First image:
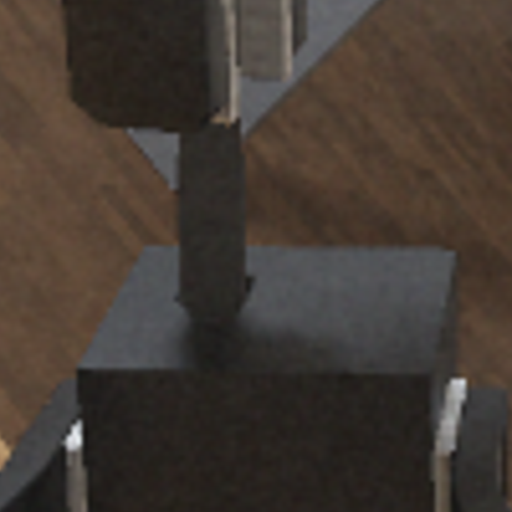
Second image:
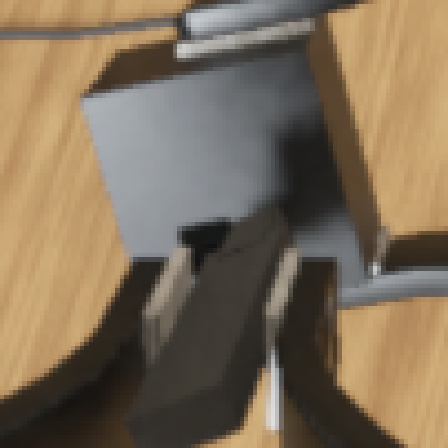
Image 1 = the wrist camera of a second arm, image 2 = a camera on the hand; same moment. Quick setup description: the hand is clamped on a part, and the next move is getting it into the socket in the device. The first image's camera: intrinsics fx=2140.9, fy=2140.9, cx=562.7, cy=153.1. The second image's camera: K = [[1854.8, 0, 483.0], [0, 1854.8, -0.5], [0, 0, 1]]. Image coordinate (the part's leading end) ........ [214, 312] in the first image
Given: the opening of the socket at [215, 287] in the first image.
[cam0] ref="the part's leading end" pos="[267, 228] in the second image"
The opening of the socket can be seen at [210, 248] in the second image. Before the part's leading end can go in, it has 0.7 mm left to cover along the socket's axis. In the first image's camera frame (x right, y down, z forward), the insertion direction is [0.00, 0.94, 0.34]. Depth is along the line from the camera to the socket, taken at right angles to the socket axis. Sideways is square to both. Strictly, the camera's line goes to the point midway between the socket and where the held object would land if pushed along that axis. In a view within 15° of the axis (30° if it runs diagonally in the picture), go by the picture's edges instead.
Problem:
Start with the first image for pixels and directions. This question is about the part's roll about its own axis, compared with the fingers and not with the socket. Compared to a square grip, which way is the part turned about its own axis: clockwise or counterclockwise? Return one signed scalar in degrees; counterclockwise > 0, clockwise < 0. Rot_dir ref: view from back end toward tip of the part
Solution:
+23

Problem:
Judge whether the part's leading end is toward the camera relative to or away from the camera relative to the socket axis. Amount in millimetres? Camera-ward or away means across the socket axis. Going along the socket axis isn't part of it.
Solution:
6 mm toward

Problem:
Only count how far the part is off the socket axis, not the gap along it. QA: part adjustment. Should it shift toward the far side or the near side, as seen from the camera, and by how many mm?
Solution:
Far side, 6 mm

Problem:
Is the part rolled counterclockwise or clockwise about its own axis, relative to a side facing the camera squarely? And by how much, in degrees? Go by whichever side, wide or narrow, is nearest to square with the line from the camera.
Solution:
Unclear from this view: somewhere between 11° clockwise and 25° counterclockwise. I'd look again from closer, or from another side.

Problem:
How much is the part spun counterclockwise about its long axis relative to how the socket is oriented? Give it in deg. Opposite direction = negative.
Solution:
+10

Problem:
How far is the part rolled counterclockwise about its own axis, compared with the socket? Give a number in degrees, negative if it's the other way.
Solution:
+10

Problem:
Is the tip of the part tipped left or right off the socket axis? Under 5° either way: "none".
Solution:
none

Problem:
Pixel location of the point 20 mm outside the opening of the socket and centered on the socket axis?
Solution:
[201, 36]

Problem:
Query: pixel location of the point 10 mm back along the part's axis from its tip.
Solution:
[211, 185]

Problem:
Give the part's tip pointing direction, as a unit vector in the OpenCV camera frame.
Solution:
[-0.04, 0.94, 0.34]

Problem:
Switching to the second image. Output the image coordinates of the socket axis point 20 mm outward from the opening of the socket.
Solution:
[173, 333]

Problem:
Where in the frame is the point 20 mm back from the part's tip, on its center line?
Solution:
[235, 304]

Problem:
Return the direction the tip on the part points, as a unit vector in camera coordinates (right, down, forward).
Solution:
[0.03, -0.21, 0.98]

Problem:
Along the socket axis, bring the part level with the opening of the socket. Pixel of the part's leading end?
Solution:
[268, 225]

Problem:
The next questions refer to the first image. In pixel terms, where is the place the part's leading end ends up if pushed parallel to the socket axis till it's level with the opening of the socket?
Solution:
[214, 321]
